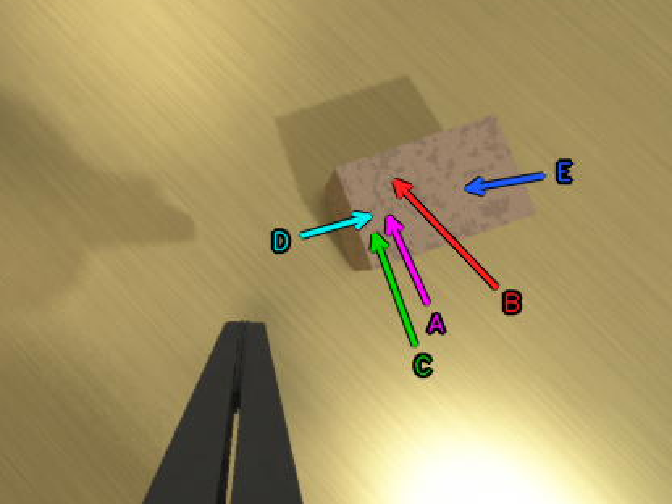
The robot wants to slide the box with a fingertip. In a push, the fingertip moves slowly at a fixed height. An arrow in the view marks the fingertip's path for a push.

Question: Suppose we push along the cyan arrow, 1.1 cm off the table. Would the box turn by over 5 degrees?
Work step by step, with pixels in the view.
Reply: The push goes from (302, 235) to (368, 216).
In the view, it goes mostly right.
The center of mass is at (418, 199). Projected to the push's height, it's at (411, 203).
The push's line passes through the center of mass.
Pushing right, through the center of mass, slides it with almost no turn.
Answer: No
